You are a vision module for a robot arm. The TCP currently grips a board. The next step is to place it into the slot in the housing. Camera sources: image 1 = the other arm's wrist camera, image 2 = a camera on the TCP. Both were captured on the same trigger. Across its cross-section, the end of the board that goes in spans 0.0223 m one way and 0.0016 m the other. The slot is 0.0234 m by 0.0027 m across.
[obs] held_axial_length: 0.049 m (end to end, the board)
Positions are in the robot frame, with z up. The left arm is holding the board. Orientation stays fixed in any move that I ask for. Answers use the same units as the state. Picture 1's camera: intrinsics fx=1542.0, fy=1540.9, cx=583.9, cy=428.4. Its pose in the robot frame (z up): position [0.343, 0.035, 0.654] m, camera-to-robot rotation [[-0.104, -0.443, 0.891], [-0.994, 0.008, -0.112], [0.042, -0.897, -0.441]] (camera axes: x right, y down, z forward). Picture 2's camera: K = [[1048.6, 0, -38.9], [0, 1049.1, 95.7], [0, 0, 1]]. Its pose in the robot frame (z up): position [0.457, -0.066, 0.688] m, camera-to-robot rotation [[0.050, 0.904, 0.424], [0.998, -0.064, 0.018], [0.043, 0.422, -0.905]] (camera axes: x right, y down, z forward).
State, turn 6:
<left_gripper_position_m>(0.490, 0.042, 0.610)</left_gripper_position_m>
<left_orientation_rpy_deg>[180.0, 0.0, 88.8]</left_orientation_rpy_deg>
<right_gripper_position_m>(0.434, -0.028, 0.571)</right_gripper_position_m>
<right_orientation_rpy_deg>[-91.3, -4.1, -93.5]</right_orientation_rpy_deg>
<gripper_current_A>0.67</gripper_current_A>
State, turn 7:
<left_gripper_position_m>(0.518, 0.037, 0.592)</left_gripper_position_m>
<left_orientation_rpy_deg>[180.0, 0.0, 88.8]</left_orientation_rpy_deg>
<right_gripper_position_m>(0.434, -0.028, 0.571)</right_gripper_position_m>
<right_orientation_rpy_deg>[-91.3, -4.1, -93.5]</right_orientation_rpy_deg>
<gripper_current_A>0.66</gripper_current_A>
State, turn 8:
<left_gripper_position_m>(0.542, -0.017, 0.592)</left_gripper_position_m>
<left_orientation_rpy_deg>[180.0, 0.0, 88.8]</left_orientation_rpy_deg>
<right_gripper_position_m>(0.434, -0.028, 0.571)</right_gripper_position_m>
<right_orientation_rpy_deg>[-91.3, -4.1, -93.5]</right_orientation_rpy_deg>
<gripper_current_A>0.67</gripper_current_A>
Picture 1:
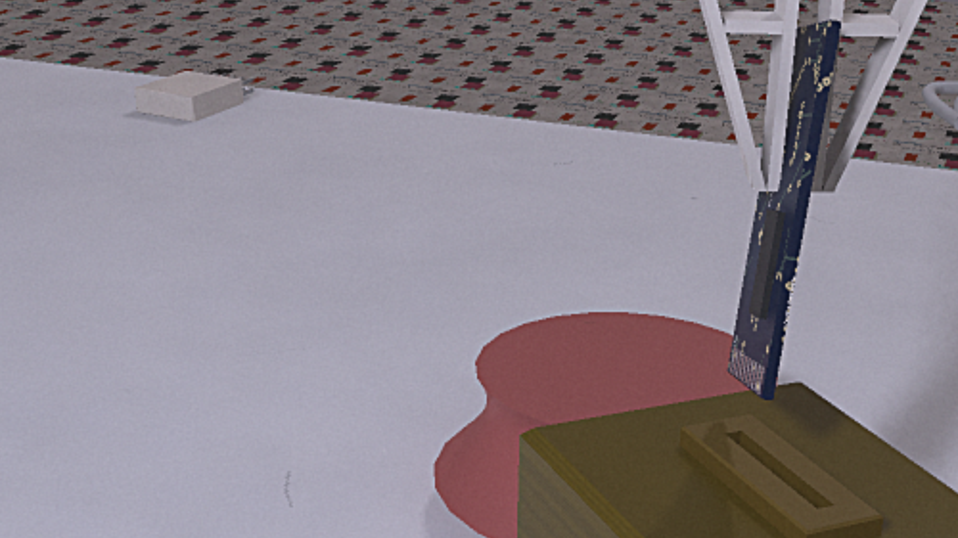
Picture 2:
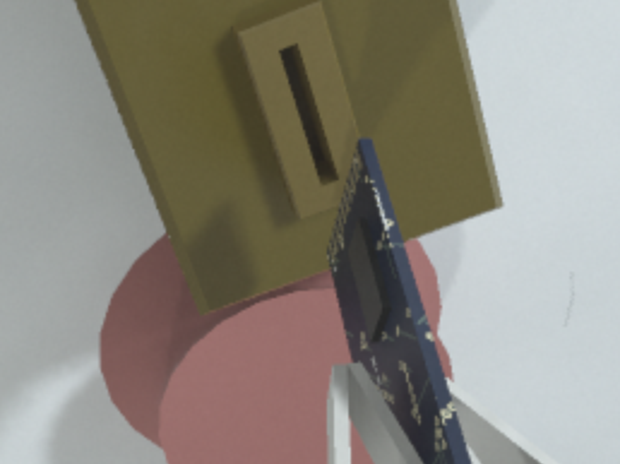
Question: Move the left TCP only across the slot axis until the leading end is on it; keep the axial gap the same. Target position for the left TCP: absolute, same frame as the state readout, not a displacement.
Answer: (0.534, -0.020, 0.592)

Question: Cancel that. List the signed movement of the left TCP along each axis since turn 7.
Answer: (0.024, -0.054, 0.000)
